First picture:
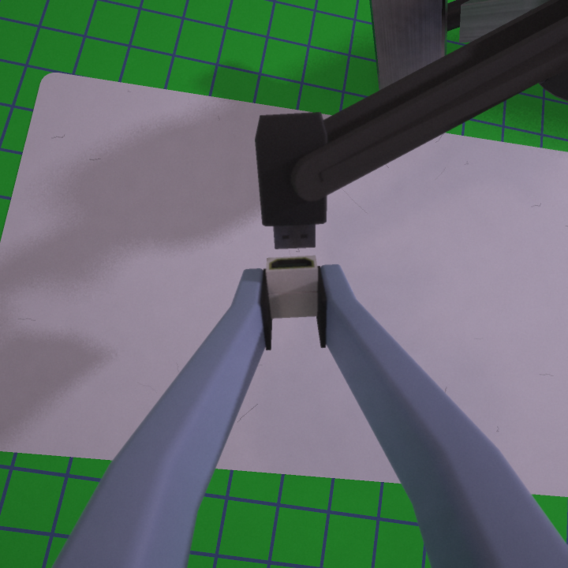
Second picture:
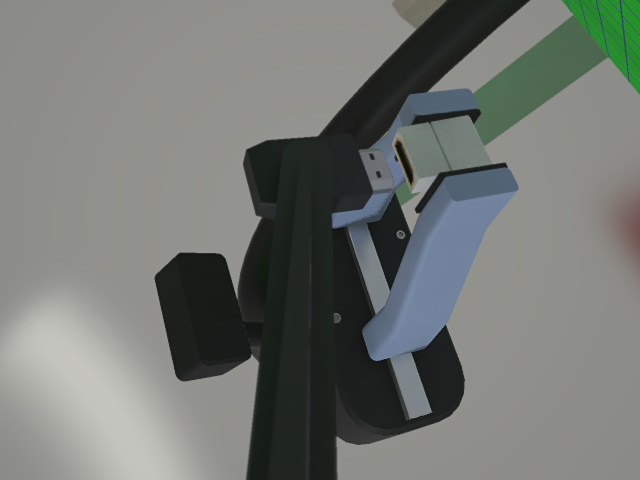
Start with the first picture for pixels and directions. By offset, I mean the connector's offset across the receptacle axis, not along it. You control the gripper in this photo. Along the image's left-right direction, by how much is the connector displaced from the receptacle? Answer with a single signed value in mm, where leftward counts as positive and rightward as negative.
-1.5 mm
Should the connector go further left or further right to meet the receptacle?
left
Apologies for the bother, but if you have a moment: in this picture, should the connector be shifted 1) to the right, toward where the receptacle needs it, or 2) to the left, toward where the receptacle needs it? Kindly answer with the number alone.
2
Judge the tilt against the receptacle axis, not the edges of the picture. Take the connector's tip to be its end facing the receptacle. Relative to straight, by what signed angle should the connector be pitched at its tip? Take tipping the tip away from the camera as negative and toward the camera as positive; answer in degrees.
-10.0°
